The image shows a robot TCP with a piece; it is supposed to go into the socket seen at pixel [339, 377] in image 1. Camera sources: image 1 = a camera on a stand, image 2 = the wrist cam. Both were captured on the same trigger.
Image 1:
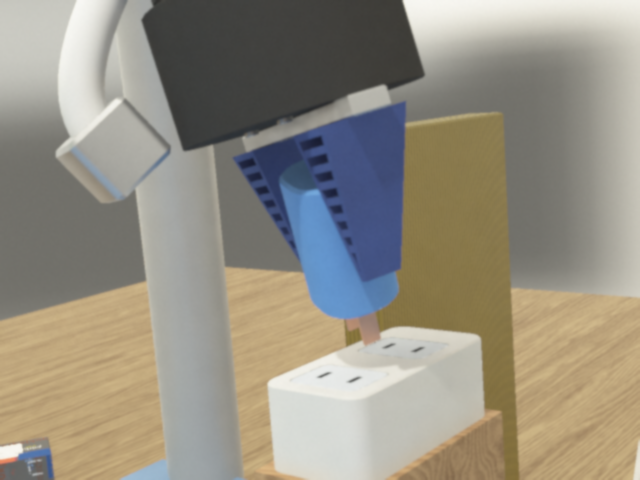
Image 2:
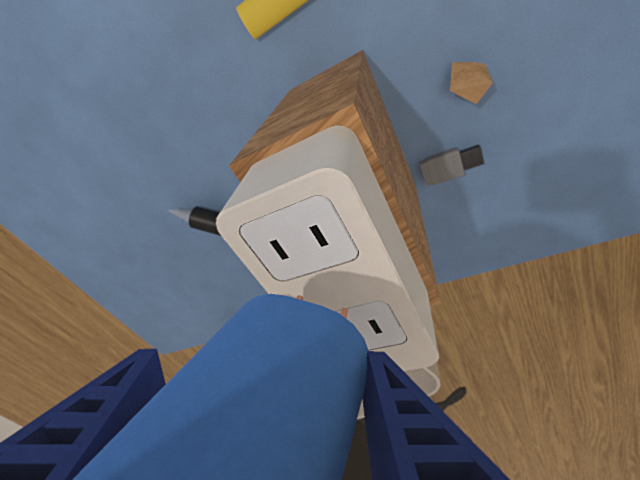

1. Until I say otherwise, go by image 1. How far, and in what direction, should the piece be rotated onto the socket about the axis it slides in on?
31 degrees counterclockwise
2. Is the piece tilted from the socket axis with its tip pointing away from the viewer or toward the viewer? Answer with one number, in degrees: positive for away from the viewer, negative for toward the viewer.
17
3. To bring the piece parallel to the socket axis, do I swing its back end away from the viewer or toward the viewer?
away
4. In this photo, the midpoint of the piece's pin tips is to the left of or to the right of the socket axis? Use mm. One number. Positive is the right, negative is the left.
9.7
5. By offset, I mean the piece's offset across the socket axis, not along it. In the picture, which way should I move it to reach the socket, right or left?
left
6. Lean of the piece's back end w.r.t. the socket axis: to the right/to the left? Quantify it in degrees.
9° left
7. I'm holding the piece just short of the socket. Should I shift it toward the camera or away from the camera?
I should shift it toward the camera.
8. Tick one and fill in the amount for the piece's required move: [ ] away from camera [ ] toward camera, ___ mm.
Toward camera, 13.2 mm
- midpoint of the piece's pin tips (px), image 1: (364, 334)
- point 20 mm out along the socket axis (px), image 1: (334, 319)
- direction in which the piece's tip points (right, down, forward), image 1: [0.22, 0.88, 0.42]
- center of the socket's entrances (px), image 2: (298, 243)
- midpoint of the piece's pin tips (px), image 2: (321, 310)
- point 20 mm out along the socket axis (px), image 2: (282, 297)
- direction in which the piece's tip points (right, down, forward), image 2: [0.31, -0.35, 0.88]
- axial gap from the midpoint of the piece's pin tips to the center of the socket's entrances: 10.6 mm
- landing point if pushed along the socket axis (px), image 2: (326, 283)
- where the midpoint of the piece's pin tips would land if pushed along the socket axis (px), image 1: (366, 364)
